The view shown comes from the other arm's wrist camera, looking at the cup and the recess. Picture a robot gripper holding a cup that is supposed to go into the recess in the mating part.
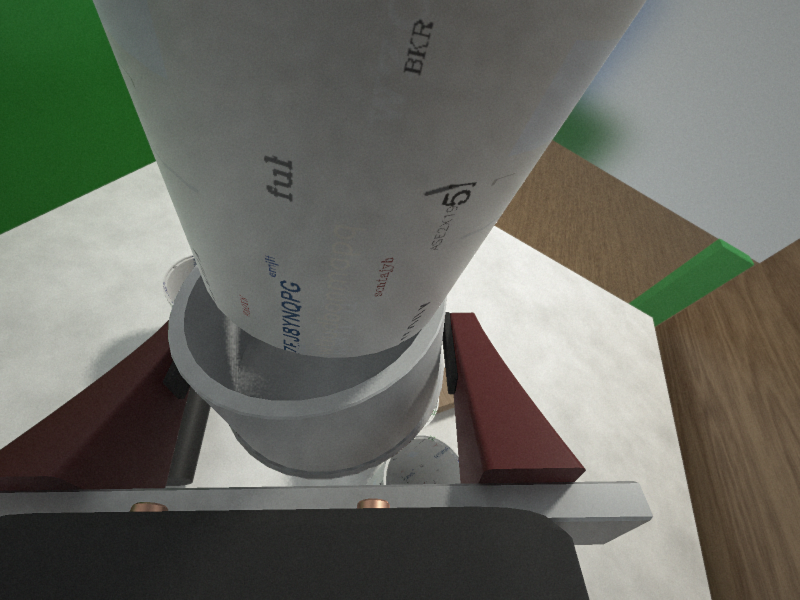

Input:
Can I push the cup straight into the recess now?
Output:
No. Tilt the cup's rear end 14° left and 5° away from the camera, pivoting on its leading end. Move the cup 7 mm left. Then guide it straight in.

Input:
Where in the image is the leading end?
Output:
(332, 254)

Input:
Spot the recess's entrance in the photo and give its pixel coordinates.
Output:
(311, 287)

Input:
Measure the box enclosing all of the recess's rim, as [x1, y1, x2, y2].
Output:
[184, 213, 431, 400]

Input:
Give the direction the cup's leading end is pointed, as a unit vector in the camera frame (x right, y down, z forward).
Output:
[-0.23, 0.62, 0.75]

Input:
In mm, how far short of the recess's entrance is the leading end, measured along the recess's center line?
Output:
8 mm

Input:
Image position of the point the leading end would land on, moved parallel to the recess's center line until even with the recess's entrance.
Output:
(337, 277)
